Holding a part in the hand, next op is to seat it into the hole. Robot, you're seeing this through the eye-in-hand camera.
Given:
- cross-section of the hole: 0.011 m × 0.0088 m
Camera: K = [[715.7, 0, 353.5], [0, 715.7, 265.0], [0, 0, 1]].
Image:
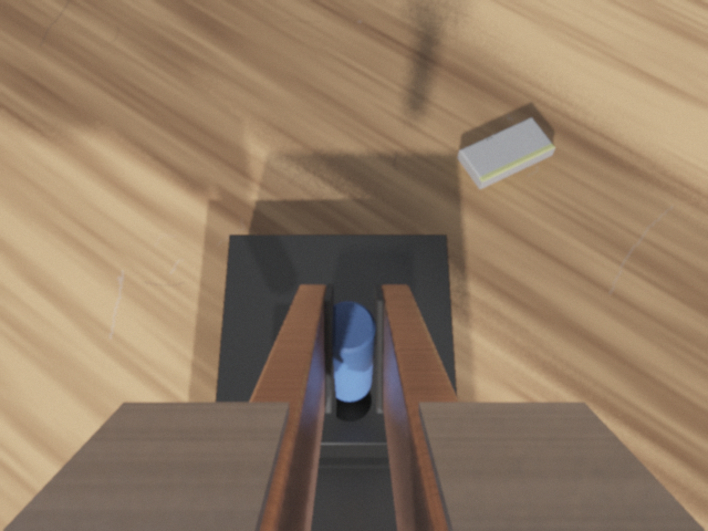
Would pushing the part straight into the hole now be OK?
Yes. It's lined up and straight, so guide it straight in.
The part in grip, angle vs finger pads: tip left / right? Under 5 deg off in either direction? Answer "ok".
ok
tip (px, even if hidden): [349, 380]
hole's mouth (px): [349, 399]
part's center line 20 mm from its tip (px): [348, 352]
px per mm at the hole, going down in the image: 4.0
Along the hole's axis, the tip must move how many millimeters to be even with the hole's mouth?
Unclear when looking along the axis: probably 6 to 25 mm. A look from the side would settle it.
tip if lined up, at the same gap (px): [349, 381]
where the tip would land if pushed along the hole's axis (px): [349, 398]
